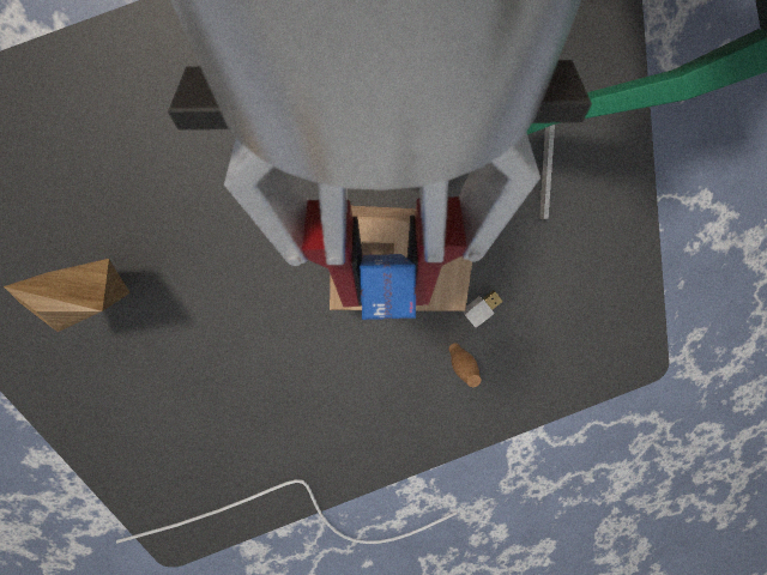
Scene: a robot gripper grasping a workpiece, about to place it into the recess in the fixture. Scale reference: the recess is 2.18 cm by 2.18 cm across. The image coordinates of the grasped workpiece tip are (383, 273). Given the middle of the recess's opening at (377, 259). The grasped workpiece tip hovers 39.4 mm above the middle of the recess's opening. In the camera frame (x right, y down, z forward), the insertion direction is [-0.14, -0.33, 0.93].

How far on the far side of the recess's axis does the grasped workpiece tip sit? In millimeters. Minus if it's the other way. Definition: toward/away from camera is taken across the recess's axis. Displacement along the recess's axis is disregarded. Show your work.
Tip at (383, 273), recess at (377, 259)
Gap along the axis ≈ 39.4 mm
Pushed straight in, it lands at (375, 254)
Its miss has a component of 5.4 px to the near side
Scale that way ≈ 1.47 px/mm
Offset = 5.4 / 1.47 = 3.7 mm
Final answer: -3.7
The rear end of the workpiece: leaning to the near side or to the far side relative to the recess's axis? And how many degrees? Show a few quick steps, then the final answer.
Tip at (383, 273)
50 mm back along its center line: (387, 287)
If it were straight, that would be at (397, 310)
The difference has a component of 23.9 px to the near side
At about 2.18 px/mm, that's 23.9 / 2.18 = 11.0 mm
Its rear end leans asin(11.0 / 50) = 13° that way, so its tip points to the far side
Final answer: near side, 13°
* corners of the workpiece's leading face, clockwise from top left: (365, 256), (399, 255), (400, 289), (366, 290)
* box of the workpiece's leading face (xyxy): [365, 255, 400, 290]
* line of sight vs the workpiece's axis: 7°
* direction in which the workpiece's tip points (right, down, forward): [-0.05, -0.13, 0.99]
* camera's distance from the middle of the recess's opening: 24.2 cm
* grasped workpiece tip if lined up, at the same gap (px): (384, 279)
